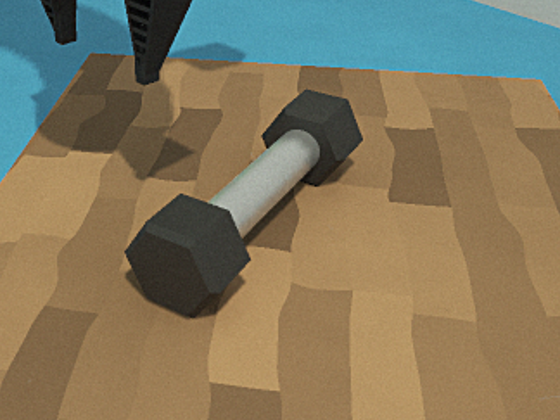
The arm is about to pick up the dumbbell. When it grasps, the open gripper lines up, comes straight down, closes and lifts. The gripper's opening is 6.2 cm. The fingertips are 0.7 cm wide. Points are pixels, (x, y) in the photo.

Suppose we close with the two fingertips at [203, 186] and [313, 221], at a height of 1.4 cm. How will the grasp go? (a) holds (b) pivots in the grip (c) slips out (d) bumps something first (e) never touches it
a
